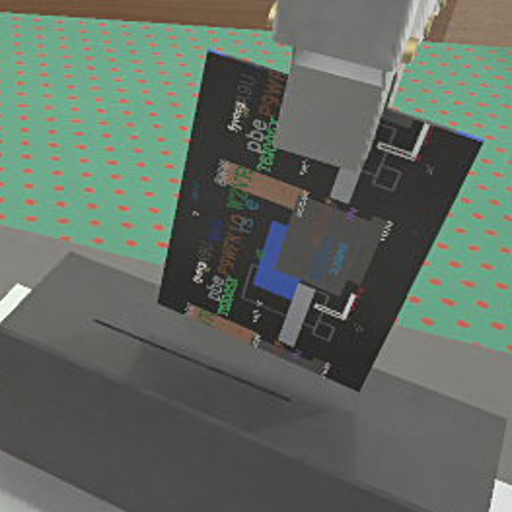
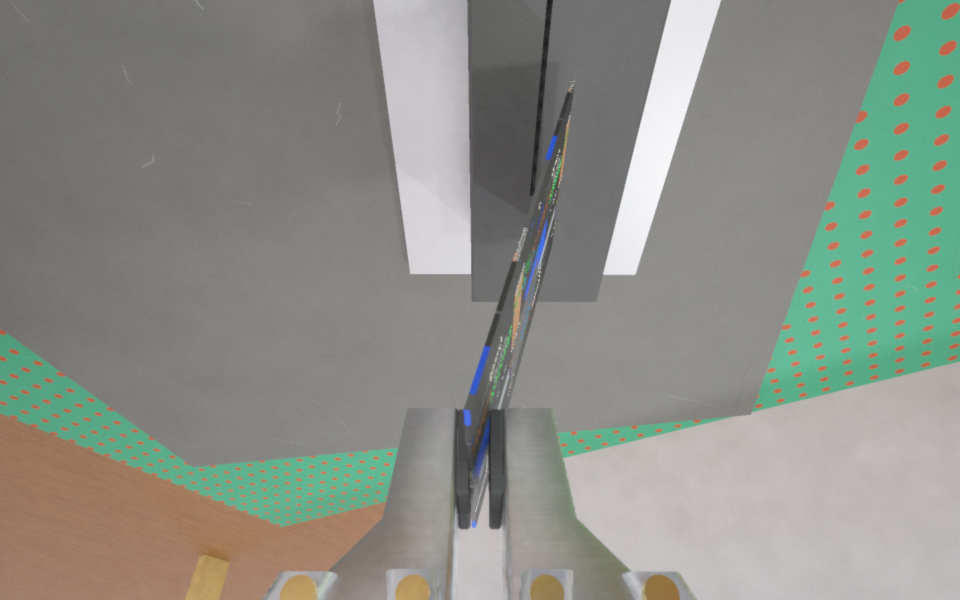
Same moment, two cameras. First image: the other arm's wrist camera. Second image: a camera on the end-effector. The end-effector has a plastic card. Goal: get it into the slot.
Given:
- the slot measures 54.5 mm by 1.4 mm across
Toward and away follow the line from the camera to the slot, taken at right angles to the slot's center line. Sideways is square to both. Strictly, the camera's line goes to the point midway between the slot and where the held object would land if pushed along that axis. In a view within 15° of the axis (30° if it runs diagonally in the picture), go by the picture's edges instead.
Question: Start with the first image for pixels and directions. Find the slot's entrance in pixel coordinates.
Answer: (187, 358)

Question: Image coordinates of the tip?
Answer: (254, 345)

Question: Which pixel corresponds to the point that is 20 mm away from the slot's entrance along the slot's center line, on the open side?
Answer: (202, 298)

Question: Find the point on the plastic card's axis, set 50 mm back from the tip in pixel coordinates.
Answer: (298, 215)

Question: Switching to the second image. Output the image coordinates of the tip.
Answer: (560, 174)

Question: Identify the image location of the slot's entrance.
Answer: (539, 110)

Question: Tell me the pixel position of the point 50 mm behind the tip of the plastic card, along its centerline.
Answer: (518, 319)

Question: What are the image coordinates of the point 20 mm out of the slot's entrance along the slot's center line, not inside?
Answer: (546, 153)

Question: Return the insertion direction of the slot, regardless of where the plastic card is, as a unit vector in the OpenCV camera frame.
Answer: [0.00, -0.74, 0.67]

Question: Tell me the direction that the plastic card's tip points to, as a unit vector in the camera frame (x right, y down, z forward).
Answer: [0.27, -0.76, 0.60]

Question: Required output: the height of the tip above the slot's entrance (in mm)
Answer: 7.4 mm

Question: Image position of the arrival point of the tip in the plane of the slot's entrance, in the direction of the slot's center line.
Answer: (557, 158)

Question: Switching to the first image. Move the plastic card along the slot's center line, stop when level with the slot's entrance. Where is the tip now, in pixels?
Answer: (248, 367)

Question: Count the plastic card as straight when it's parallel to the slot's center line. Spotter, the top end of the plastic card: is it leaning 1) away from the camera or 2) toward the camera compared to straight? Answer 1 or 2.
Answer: 2

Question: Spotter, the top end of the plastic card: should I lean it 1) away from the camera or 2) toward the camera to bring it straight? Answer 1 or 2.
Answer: 1

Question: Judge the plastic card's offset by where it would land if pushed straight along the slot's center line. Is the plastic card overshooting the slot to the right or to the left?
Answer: right

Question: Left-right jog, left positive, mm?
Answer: 15.2 mm
